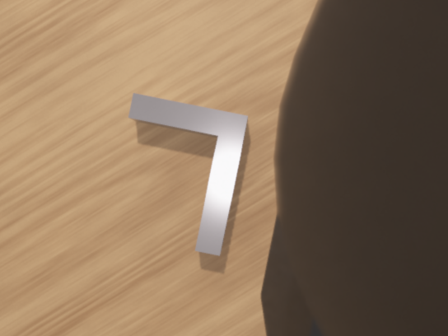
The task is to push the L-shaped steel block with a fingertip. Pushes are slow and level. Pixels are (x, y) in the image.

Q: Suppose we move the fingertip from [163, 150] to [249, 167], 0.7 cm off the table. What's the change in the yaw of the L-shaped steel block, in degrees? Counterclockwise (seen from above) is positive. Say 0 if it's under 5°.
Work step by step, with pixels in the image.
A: In the image, it goes mostly right.
The center of mass is at [204, 156].
The push's line passes through the center of mass.
Pushing right, through the center of mass, slides it with almost no turn.
Answer: 0
